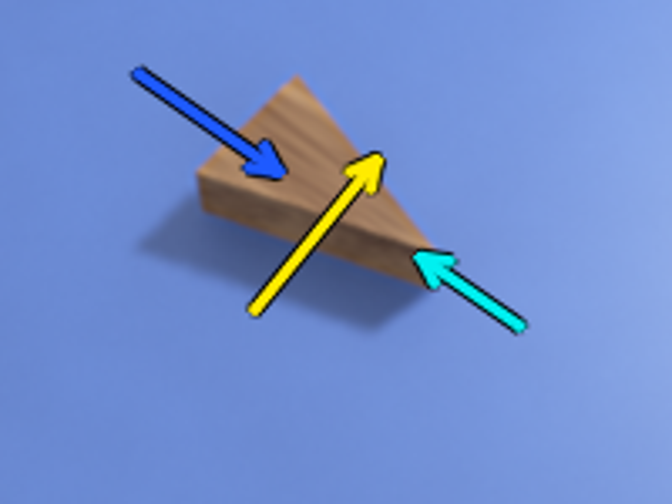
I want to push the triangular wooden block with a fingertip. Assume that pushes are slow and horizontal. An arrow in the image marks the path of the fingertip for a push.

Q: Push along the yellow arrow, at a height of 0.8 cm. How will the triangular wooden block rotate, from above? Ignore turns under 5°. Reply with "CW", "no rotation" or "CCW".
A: CCW
